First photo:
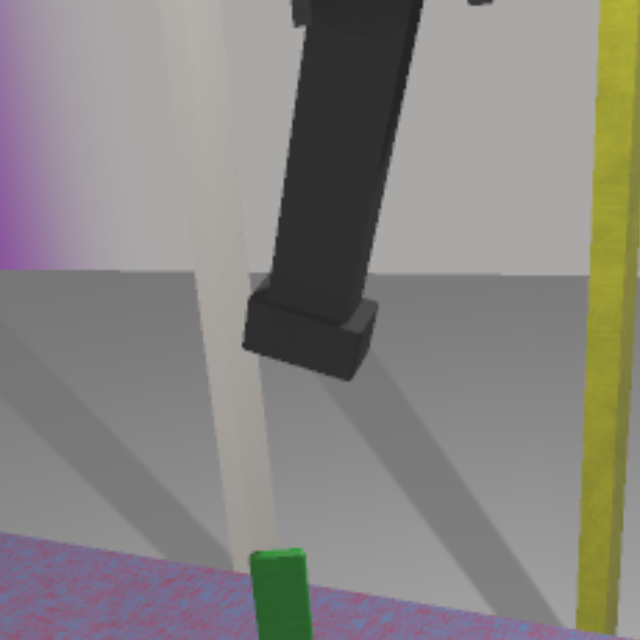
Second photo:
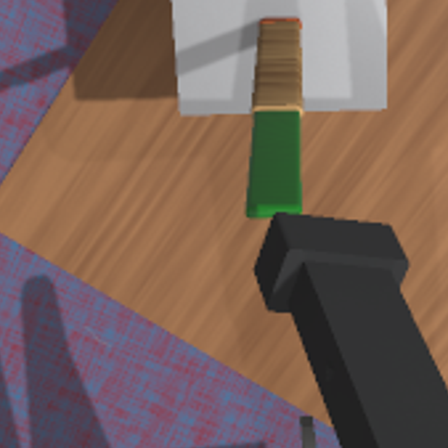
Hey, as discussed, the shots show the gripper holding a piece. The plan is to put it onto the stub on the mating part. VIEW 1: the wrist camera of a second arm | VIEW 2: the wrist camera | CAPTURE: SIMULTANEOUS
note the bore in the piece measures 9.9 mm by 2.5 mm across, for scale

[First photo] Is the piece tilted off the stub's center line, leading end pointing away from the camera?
yes
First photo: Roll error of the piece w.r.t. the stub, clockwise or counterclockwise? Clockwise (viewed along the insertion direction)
clockwise
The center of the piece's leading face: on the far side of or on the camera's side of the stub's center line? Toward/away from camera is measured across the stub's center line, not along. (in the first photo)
far side
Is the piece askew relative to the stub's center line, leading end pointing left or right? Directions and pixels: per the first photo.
left
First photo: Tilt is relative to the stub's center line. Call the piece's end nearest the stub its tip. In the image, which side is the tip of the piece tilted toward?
Left
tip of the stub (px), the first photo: [276, 551]
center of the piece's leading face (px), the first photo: [305, 350]
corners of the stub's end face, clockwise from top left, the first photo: [252, 551], [301, 547], [301, 550], [251, 554]
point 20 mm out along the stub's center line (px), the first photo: [264, 438]
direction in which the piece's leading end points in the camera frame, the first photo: [-0.12, 0.71, 0.69]
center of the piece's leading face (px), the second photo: [322, 247]
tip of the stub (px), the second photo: [273, 213]
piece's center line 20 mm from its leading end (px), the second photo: [362, 340]
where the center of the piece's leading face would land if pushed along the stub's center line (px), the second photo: [318, 170]
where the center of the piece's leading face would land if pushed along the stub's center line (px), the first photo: [321, 529]
